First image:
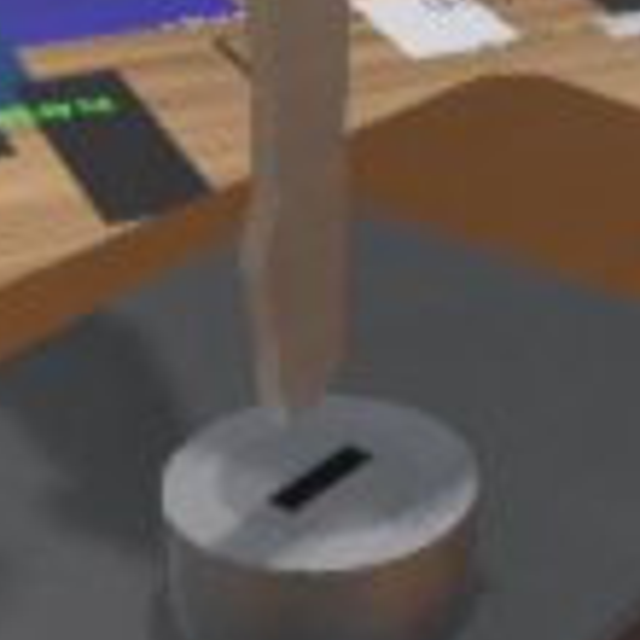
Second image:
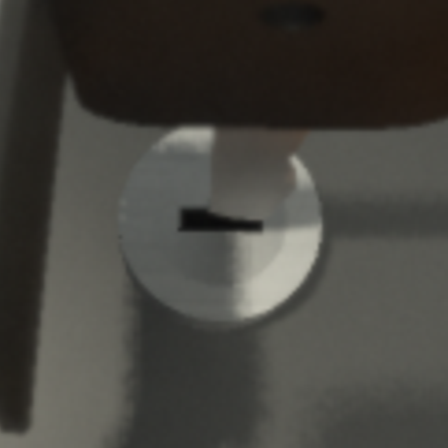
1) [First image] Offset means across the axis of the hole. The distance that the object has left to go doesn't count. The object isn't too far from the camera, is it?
No, it isn't.
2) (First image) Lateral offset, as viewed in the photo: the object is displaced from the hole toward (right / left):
Left
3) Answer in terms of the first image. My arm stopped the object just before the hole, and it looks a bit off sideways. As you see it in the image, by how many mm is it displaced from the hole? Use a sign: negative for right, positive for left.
+1.9 mm
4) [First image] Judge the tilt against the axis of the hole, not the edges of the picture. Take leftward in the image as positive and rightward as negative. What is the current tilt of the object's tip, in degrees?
3°
